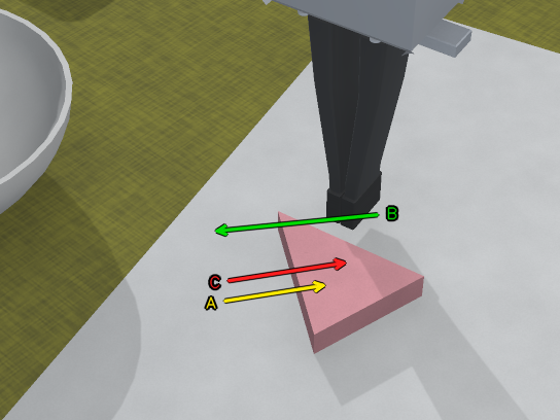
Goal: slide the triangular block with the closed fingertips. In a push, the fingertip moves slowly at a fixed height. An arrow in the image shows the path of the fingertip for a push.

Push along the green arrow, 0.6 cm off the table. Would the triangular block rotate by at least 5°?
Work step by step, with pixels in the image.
The push goes from (376, 214) to (217, 230).
In the image, it goes mostly left.
The center of mass is at (337, 281).
The push's line passes above the center of mass.
Pushing left, above the center of mass, turns it counterclockwise.
Answer: Yes
